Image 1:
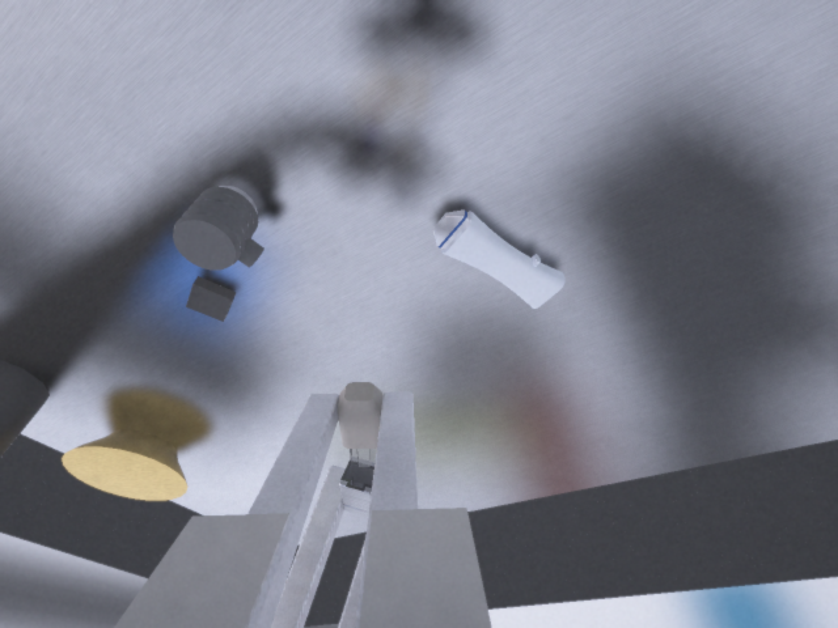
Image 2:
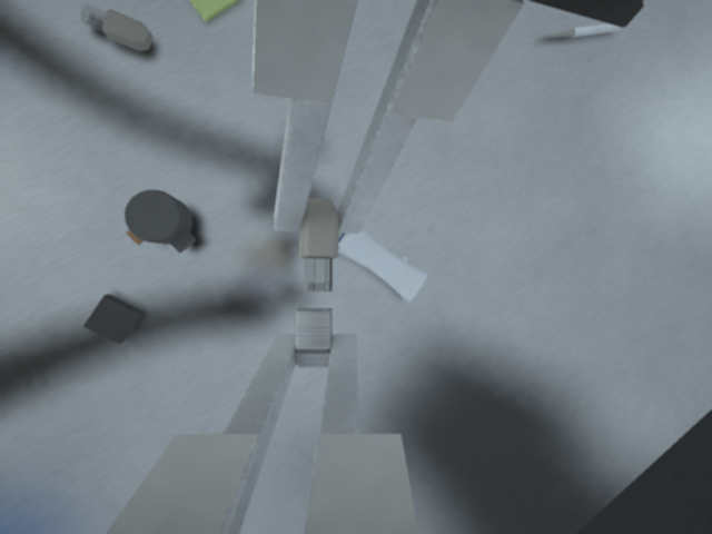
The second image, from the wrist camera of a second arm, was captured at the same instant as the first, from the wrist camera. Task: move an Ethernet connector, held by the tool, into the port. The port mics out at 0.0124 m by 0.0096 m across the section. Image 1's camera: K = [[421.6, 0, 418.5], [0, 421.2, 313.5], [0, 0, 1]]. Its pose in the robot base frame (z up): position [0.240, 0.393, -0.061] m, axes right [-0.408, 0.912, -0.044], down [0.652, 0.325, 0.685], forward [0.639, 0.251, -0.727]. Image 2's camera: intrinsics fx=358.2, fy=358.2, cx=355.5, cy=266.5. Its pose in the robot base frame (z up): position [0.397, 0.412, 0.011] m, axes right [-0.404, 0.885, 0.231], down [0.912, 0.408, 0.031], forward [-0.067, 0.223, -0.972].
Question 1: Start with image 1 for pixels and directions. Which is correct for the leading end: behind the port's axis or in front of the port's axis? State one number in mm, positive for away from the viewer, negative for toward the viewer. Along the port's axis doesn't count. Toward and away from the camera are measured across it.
+3.6
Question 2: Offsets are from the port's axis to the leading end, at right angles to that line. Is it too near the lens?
No
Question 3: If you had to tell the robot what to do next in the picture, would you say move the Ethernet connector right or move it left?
I'd say move it left.
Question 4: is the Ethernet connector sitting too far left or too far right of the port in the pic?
too far right
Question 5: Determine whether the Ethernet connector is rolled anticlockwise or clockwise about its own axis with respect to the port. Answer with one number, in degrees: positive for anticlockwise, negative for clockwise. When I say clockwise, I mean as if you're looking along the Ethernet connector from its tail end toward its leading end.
+18
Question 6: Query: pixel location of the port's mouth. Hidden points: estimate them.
x=361, y=474
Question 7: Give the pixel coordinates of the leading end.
x=365, y=455
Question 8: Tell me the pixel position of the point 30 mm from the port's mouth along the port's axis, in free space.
x=355, y=431
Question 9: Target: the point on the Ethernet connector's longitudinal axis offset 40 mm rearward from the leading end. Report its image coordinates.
x=359, y=393
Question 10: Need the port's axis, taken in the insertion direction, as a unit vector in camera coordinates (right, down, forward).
[-0.02, 0.78, 0.63]
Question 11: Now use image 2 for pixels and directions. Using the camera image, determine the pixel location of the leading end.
x=317, y=291
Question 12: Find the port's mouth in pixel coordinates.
x=314, y=309
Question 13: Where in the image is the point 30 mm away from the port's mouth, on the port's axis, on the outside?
x=315, y=240
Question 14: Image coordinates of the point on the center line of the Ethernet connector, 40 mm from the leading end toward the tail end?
x=319, y=203
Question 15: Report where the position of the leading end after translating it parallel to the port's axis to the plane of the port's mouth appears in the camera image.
x=317, y=308
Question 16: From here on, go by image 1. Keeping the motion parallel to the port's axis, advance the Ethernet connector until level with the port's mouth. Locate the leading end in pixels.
x=366, y=465
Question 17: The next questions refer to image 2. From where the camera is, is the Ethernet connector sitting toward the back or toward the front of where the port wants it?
back
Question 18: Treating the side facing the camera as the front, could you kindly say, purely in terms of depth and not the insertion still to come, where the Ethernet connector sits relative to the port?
Behind it
